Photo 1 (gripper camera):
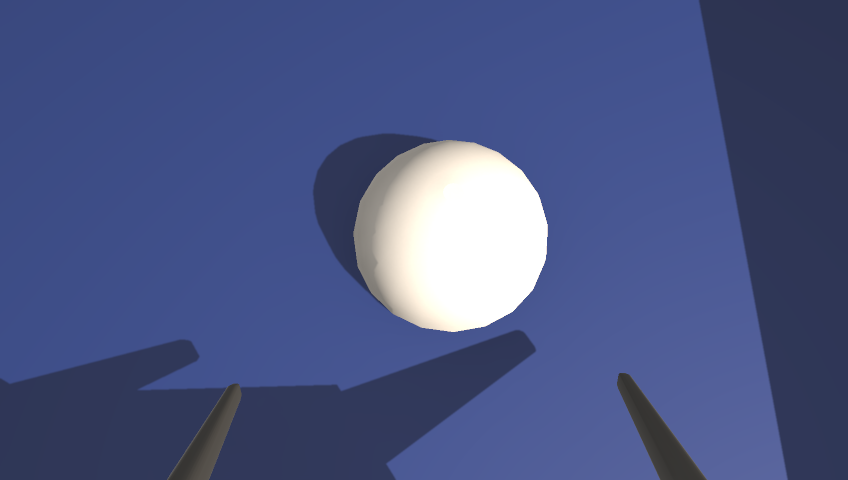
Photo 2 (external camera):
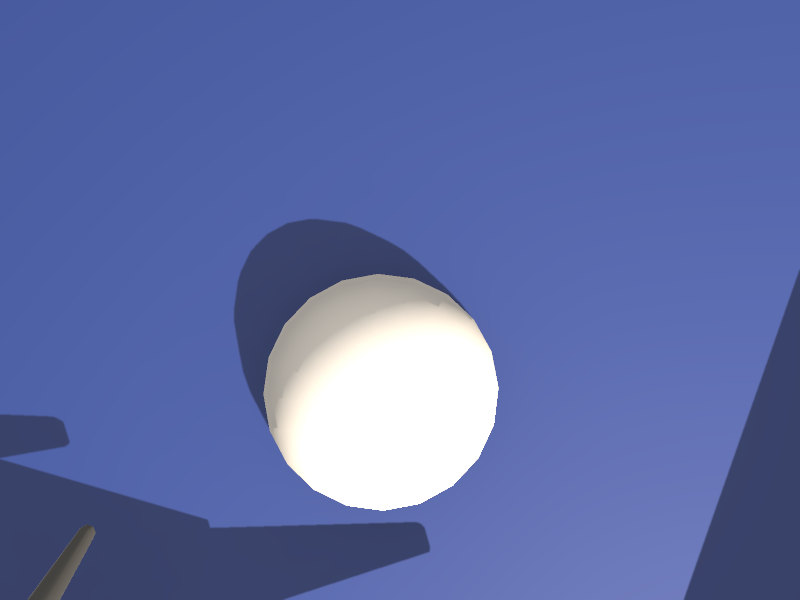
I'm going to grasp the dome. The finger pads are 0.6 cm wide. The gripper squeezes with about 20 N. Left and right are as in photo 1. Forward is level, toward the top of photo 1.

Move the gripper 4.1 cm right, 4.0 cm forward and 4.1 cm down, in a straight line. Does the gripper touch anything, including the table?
Yes.

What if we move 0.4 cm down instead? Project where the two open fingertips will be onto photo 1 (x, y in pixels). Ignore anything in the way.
[245, 391] and [613, 381]

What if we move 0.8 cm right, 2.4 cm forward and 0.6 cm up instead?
[273, 300] and [641, 290]
